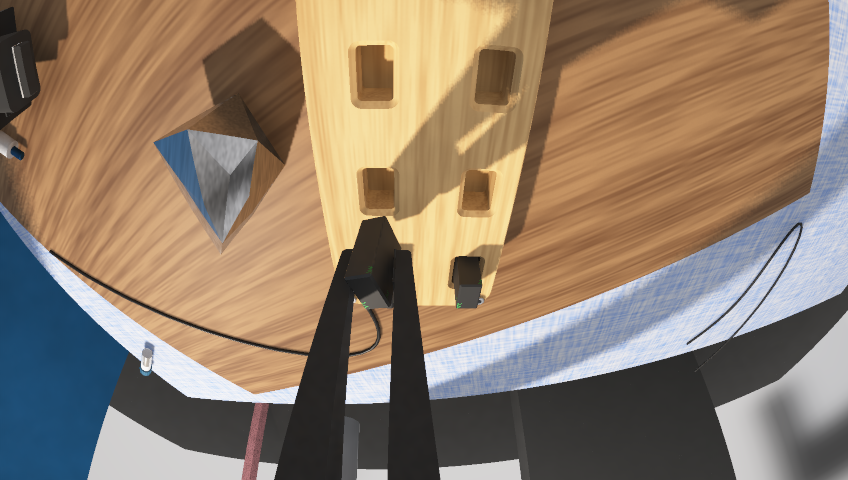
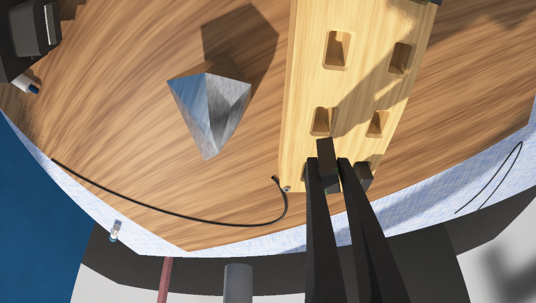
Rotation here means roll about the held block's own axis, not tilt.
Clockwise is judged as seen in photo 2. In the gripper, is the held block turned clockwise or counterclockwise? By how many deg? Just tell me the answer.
20 deg counterclockwise
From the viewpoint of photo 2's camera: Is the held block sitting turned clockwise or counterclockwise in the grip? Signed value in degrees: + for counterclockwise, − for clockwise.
20
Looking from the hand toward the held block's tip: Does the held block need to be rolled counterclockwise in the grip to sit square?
No
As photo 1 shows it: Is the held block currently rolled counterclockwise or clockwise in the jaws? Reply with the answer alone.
Counterclockwise
